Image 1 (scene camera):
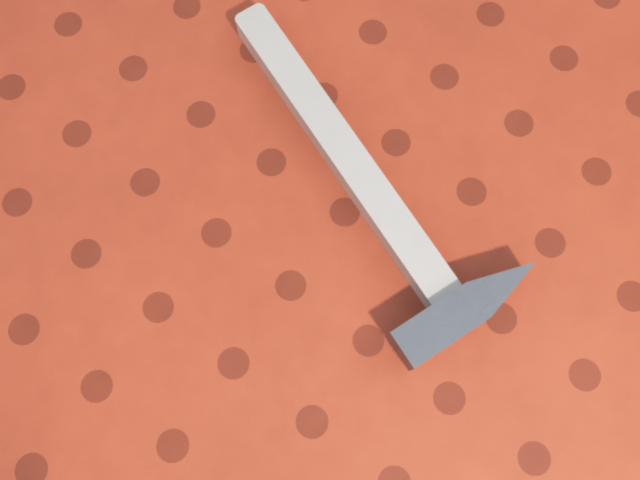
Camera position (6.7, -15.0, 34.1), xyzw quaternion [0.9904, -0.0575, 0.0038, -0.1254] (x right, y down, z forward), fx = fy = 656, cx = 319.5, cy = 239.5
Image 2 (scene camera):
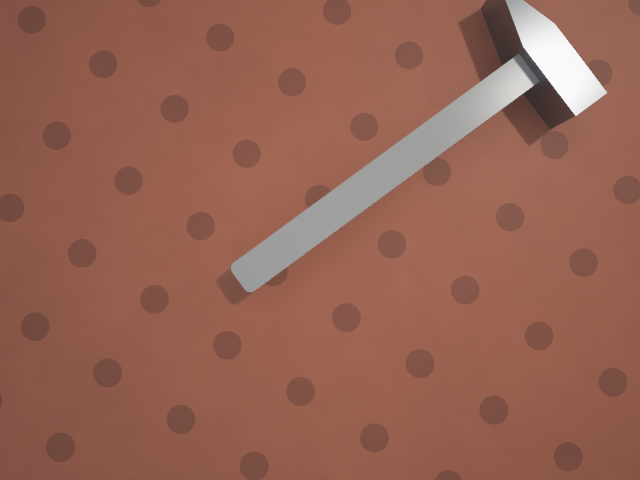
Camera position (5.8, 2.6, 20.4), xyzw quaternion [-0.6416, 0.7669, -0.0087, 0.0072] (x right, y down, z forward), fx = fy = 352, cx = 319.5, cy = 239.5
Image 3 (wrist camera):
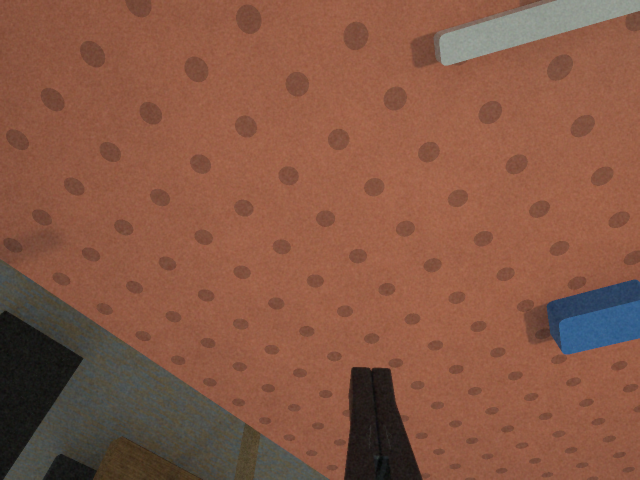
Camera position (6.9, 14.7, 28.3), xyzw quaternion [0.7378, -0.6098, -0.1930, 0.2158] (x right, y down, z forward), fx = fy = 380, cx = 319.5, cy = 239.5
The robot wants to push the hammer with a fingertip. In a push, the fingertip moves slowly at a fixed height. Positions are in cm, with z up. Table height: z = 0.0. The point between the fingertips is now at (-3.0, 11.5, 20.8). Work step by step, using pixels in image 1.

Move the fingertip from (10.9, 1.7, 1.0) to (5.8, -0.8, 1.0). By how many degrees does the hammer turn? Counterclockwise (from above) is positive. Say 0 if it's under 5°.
Center of mass: (436, 292)
Path: (364, 90) to (278, 142)
Looking along the push, its line passes 11.4 cm right of the center of mass.
Pushing on the right turns it counterclockwise.
Answer: 20
